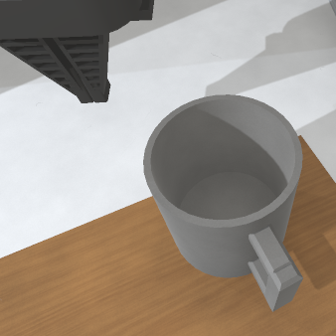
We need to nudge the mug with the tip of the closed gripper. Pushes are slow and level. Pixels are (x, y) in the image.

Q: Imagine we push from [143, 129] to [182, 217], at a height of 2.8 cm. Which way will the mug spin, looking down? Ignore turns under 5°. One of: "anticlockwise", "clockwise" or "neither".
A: anticlockwise
